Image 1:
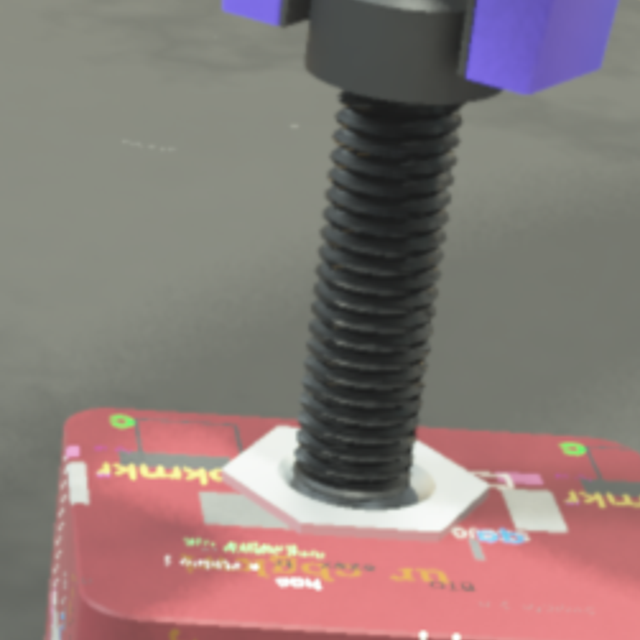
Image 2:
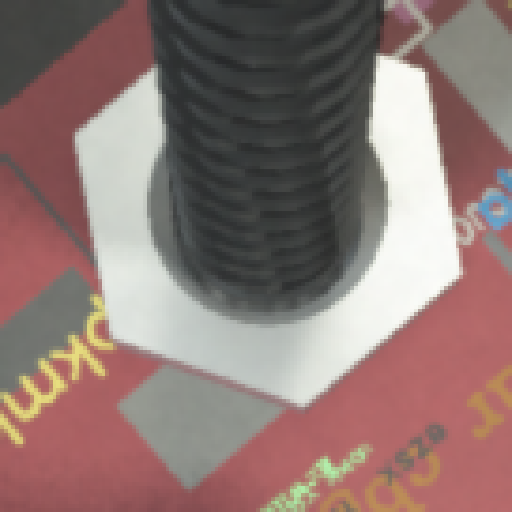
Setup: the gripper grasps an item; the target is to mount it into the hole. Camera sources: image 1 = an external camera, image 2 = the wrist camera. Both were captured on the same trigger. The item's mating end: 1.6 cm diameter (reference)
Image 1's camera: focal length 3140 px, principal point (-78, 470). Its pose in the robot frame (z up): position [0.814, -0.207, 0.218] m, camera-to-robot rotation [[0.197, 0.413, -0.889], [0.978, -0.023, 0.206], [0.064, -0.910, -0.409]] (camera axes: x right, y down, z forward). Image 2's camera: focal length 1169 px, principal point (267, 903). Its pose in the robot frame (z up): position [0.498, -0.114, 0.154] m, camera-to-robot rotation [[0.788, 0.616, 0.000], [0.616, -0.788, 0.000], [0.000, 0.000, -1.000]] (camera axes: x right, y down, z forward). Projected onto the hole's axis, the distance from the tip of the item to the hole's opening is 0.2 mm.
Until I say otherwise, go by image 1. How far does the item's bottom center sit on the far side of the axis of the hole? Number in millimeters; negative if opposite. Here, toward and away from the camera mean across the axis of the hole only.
-0.9
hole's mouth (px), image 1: (356, 477)
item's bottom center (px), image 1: (350, 478)
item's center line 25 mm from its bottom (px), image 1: (374, 299)
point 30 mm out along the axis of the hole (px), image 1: (384, 262)
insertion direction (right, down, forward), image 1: [-0.06, 0.91, 0.41]
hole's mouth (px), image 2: (267, 204)
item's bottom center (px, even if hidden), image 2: (266, 217)
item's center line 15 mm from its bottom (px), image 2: (266, 95)
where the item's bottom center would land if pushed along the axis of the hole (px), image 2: (266, 218)
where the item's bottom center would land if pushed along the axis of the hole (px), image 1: (350, 479)
